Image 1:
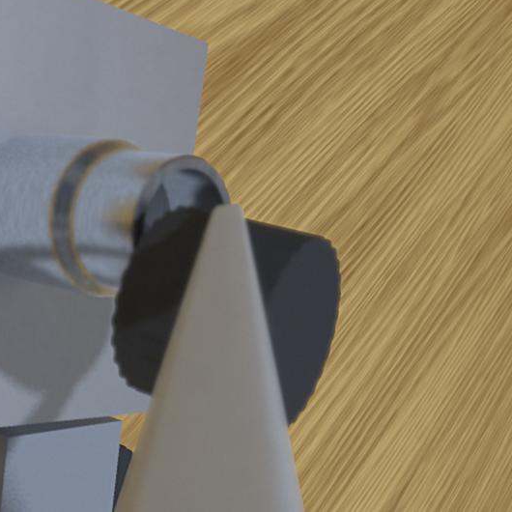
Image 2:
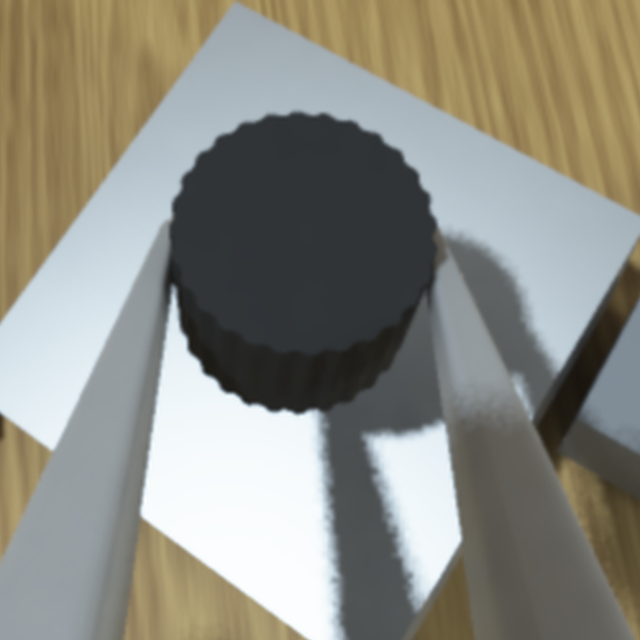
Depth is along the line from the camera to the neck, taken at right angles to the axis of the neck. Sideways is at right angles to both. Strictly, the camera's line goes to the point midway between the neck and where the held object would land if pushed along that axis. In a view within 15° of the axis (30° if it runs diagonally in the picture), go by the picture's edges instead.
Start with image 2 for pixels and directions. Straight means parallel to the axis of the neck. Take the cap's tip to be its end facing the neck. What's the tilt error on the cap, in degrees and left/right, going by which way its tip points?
14° left
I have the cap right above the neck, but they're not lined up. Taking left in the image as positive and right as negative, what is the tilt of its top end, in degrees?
-14°
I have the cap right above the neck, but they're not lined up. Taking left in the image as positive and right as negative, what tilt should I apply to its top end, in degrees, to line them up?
14°
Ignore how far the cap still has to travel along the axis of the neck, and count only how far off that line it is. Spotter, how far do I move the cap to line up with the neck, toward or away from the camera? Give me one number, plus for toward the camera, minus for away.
-13.6 mm
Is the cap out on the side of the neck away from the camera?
No
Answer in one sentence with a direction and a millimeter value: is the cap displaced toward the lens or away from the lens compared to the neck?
It is displaced 13.6 mm toward the lens.
